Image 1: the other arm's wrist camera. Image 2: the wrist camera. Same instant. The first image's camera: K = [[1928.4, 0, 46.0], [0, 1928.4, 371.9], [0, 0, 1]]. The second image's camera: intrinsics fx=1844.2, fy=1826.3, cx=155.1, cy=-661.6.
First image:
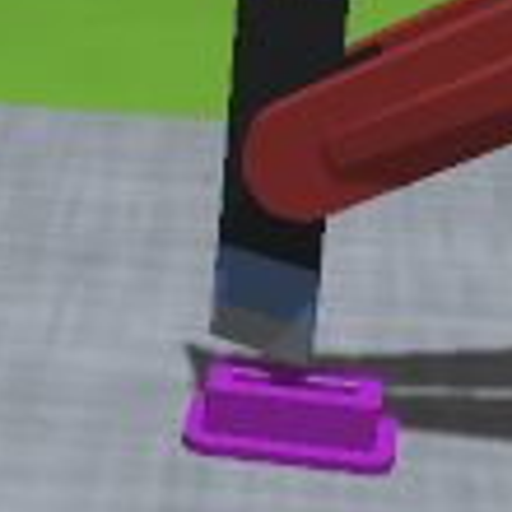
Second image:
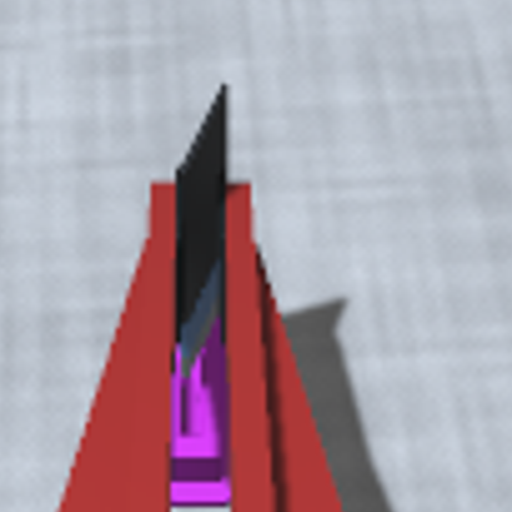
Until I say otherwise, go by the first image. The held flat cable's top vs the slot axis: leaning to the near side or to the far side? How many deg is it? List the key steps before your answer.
If it were straight, the held flat cable would be seen about 63° from end-on
It's seen about 63° from end-on
Its top leans 63 - 63 = 0°
So: 0 degrees
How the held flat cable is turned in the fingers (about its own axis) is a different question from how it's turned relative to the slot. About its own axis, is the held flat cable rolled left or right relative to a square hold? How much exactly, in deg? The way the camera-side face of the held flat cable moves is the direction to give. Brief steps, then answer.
Across its tip, its midline runs from (212, 332) to (309, 364)
Square in the fingers, that would run from (204, 342) to (315, 354)
So it's rolled about 24° left
So: left, 24 degrees
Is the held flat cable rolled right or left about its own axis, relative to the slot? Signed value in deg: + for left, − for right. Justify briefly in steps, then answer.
Across its tip, its midline runs from (212, 332) to (309, 364)
Matched to the slot, that would run from (204, 342) to (315, 354)
So it's rolled about 24° left
So: 24
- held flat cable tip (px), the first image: (260, 348)
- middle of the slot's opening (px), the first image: (295, 381)
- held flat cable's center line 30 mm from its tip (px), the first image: (286, 56)
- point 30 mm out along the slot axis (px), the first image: (324, 91)
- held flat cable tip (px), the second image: (204, 331)
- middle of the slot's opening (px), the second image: (191, 377)
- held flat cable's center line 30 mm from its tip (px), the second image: (204, 171)
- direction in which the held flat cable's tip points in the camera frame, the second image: [0.02, 0.84, 0.54]
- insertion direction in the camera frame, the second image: [0.01, 0.84, 0.54]
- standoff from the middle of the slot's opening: 2.5 mm
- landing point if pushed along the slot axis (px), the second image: (204, 343)
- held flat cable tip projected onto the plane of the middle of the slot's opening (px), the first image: (258, 370)
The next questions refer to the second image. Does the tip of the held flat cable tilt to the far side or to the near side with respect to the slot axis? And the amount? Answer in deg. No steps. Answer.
0 degrees
